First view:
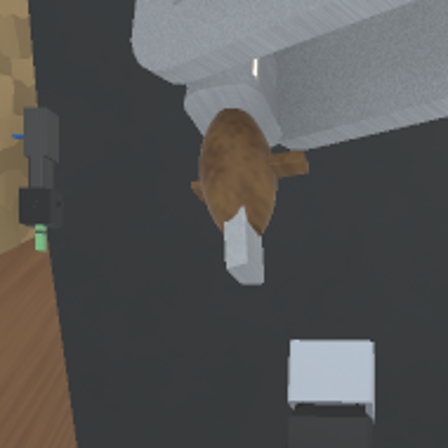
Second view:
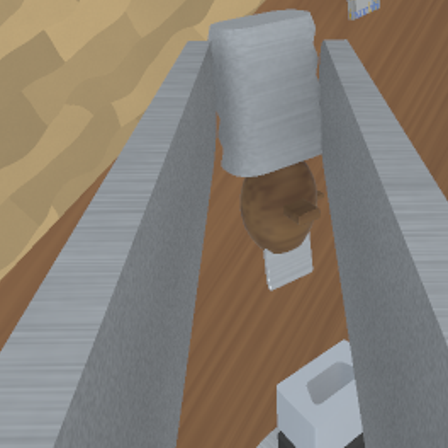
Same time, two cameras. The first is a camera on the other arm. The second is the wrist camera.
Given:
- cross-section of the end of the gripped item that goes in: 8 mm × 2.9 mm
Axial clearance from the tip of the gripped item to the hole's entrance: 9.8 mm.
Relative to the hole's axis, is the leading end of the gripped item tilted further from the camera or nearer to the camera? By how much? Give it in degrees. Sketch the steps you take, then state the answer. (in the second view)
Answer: If it were straight, the gripped item would be seen about 53° from end-on
It's seen about 58° from end-on
Its rear end leans 58 - 53 = 5° further from the camera, so its leading end points nearer to the camera
Answer: 5° nearer
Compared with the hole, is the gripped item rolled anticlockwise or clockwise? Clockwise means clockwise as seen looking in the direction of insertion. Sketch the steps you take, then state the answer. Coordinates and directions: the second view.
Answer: Across its leading end, its midline runs from (265, 287) to (308, 267)
Matched to the hole, that would run from (267, 288) to (306, 266)
So it's rolled about 7° clockwise
Answer: Clockwise
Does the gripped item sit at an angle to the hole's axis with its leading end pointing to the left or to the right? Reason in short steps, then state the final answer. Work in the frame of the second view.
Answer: Leading end at (287, 277)
30 mm back along its center line: (267, 87)
If it were straight, that would be at (282, 92)
The difference has a component of 15.4 px to the left
At about 6.83 px/mm, that's 15.4 / 6.83 = 2.3 mm
Its rear end leans asin(2.3 / 30) = 4° that way, so its leading end points to the right
Answer: Right
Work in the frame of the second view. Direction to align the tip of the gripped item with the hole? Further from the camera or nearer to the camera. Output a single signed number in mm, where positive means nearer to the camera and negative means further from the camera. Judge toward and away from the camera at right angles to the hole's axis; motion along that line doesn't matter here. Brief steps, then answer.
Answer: The second view: leading end at (287, 277), hole at (331, 380)
The first view: leading end at (244, 275), hole at (335, 356)
Let g be the gap along the axis, d the offset away from the second view's camera, and s the offset to the right in the second view
s ≈ -6.2 mm
In the second view it looks 13.2 mm out along the axis: 0.72 g + 0.69 d + 0.03 s = 13.2
In the first view it looks 9.1 mm out along the axis: 0.97 g - 0.16 d - 0.17 s = 9.1
Solving: g = 9.8 mm, d = 9.2 mm
Answer: +9.2
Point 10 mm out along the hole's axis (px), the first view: (337, 270)
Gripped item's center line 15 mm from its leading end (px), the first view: (237, 156)
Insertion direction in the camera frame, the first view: [-0.03, 0.98, -0.21]
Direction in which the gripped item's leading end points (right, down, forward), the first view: [0.08, 0.97, -0.21]
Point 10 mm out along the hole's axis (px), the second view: (330, 319)
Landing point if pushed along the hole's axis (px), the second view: (288, 332)
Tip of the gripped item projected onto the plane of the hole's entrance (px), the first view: (240, 357)
